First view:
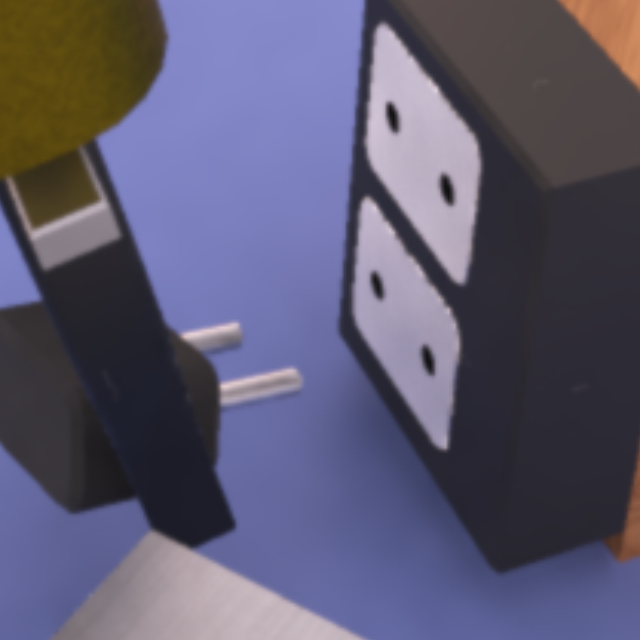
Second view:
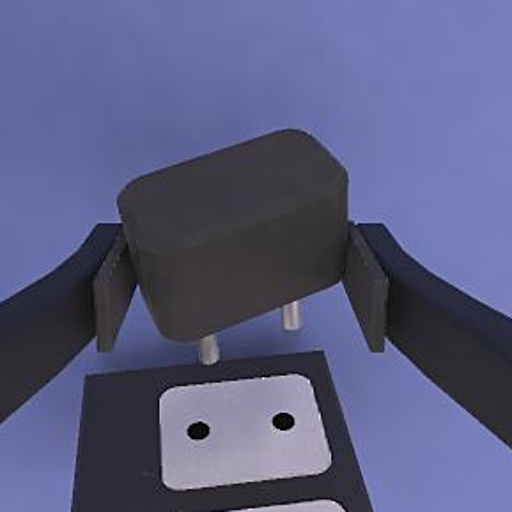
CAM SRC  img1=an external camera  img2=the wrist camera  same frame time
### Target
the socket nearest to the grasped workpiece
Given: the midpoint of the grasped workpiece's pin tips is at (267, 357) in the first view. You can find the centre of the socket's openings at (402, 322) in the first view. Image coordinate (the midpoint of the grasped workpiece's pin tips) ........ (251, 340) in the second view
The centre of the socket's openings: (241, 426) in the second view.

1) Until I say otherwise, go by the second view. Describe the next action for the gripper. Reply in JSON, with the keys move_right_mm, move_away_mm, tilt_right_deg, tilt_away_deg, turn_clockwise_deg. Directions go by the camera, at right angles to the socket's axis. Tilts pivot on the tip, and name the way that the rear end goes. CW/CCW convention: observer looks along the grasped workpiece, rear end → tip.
{"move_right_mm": -2.9, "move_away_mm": -3.1, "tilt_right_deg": 3, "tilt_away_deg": 9, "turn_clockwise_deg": 17}
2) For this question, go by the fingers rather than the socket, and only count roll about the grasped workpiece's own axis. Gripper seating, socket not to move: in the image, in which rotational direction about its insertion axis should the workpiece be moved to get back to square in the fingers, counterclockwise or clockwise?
Clockwise
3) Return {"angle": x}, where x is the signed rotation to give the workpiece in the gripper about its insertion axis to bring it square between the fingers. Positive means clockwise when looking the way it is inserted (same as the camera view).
{"angle": 24}
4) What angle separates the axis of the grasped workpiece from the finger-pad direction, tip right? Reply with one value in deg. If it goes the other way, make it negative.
5
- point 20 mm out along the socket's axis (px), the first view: (289, 353)
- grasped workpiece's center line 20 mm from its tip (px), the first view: (155, 382)
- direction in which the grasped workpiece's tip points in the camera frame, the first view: [0.83, -0.10, 0.54]
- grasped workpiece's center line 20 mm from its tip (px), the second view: (242, 273)
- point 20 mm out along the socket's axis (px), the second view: (237, 359)
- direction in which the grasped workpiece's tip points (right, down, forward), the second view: [0.09, 0.74, 0.67]
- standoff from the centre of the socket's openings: 22.4 mm
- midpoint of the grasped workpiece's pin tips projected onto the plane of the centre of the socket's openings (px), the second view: (253, 415)
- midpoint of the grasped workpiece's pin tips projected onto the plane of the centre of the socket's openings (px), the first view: (392, 322)
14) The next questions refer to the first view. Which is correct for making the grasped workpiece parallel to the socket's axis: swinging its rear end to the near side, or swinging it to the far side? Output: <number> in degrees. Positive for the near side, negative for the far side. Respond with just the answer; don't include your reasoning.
-9
